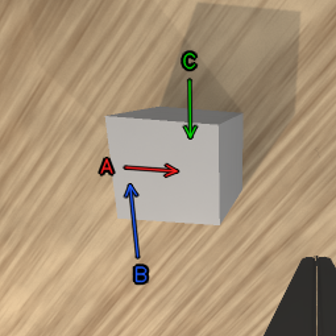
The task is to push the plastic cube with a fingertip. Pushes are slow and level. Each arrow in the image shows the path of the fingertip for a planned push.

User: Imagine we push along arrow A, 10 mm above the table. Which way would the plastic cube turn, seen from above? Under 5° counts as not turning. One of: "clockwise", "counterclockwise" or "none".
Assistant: counterclockwise
